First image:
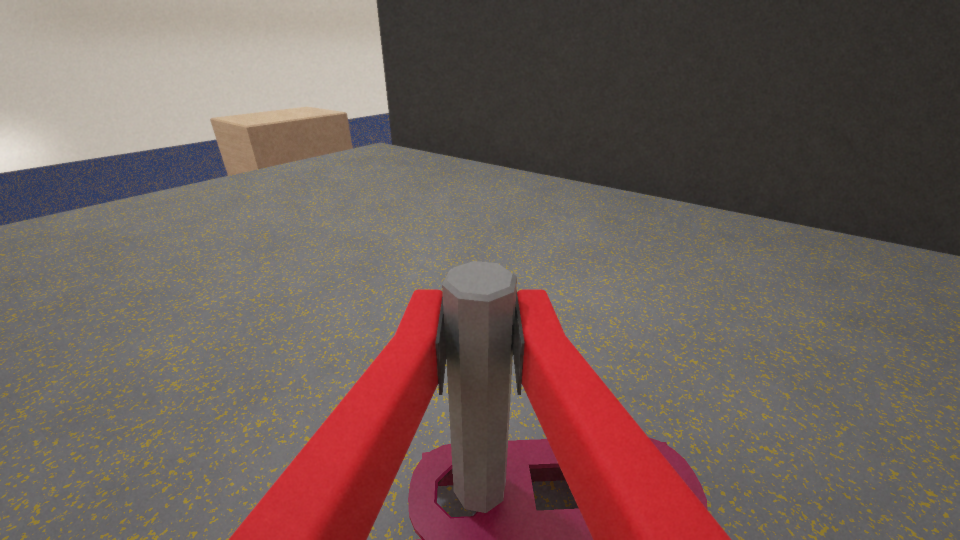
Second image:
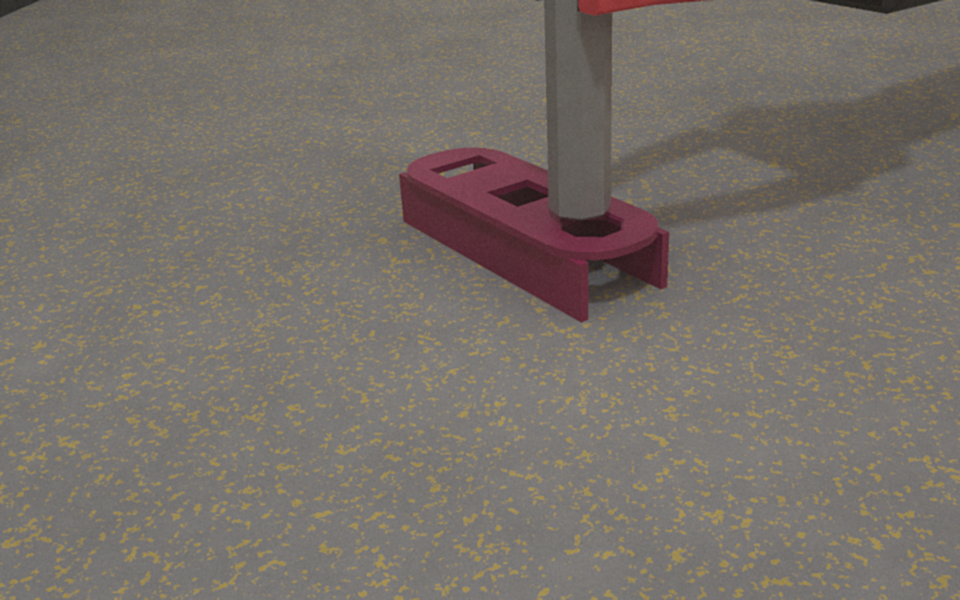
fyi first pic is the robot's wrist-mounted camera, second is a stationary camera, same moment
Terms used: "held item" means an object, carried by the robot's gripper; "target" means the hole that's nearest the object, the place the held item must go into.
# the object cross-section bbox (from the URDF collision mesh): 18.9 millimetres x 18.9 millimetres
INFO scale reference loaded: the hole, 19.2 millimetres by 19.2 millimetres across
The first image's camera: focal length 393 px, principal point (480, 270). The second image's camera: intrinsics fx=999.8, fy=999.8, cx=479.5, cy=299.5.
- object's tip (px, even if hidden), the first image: (480, 488)
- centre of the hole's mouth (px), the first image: (461, 489)
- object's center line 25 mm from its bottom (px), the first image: (480, 446)
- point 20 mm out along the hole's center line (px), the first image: (460, 457)
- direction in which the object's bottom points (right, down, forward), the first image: [0.00, 0.87, 0.50]
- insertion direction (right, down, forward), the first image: [0.00, 0.87, 0.50]
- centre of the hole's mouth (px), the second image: (591, 223)
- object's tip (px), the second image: (579, 209)
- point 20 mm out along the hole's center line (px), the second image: (591, 165)
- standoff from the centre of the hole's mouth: 2 mm
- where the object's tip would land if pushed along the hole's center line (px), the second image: (579, 216)
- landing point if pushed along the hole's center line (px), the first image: (480, 491)
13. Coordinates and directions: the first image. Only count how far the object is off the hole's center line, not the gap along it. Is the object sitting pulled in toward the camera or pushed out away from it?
Pulled in toward the camera, 1 mm.
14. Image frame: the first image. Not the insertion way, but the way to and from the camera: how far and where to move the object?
1 mm farther from the camera
